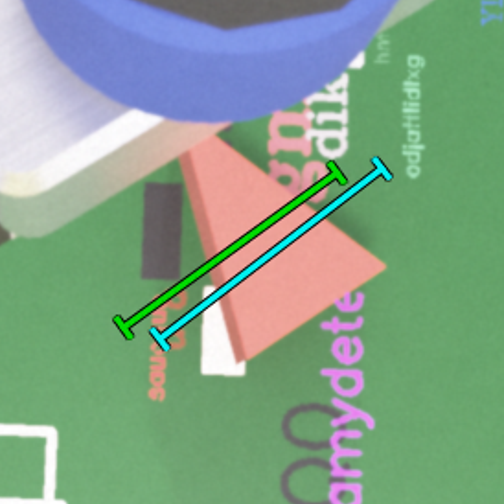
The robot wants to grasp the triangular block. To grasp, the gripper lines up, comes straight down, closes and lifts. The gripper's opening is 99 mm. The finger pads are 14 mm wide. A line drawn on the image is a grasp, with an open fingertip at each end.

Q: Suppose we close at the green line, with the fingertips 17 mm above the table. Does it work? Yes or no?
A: Yes
